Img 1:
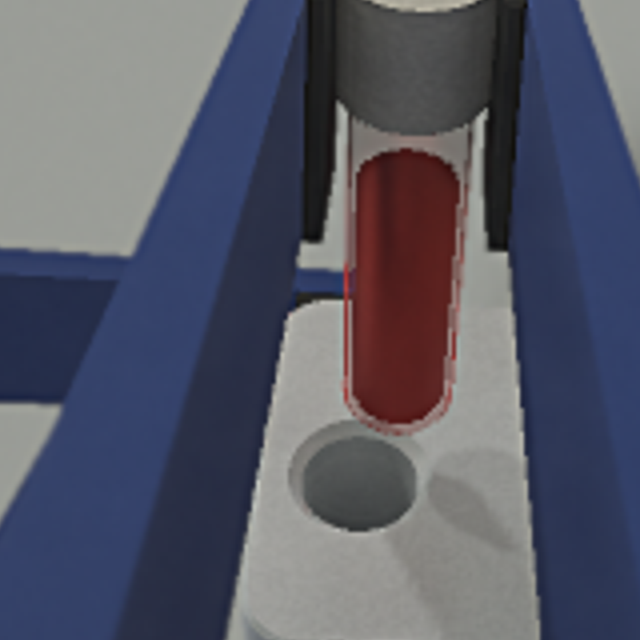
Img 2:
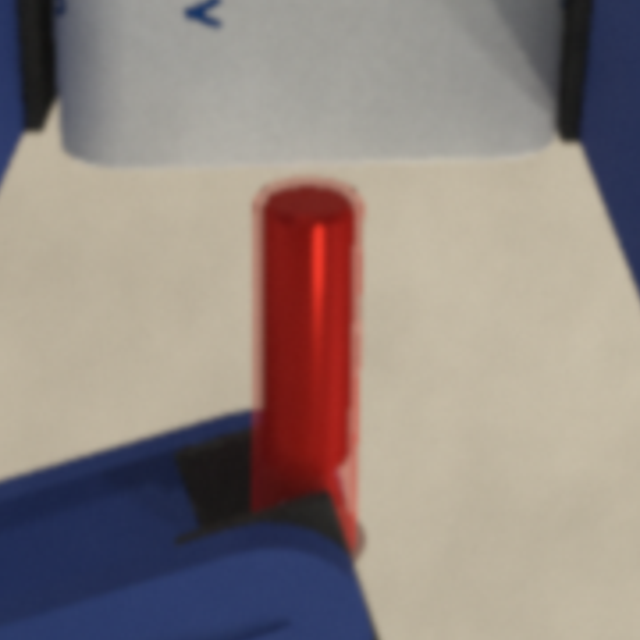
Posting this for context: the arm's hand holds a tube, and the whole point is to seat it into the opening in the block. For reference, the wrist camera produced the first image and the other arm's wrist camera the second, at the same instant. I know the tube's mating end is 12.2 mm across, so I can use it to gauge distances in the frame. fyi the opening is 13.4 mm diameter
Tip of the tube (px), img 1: (397, 396)
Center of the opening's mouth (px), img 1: (360, 474)
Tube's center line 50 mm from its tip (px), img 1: (415, 30)
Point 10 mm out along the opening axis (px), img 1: (361, 416)
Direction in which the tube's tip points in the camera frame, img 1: [-0.05, 0.78, 0.62]
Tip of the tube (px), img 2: (308, 195)
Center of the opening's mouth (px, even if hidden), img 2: (279, 126)
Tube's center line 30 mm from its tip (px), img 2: (305, 436)
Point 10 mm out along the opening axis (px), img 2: (278, 214)
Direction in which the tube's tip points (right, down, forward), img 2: [0.01, -0.97, -0.26]
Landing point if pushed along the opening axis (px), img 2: (309, 113)
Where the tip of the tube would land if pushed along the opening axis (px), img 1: (394, 451)
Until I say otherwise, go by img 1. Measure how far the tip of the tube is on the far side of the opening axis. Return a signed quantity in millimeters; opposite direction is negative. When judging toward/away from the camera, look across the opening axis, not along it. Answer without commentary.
3.5
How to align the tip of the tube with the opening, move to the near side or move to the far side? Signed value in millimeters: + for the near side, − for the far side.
3.5
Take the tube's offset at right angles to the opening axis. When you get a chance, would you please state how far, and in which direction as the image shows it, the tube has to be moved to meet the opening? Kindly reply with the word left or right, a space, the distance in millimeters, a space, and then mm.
left 3.8 mm
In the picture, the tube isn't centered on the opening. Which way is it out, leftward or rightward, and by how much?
Rightward, 3.8 mm
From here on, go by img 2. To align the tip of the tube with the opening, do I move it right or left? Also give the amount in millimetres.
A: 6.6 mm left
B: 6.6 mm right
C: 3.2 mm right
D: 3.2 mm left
D
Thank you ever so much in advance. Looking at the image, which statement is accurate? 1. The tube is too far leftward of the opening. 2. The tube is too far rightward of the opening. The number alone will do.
2
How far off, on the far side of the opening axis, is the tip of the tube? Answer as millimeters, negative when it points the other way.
4.1
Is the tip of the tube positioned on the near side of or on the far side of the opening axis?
Far side
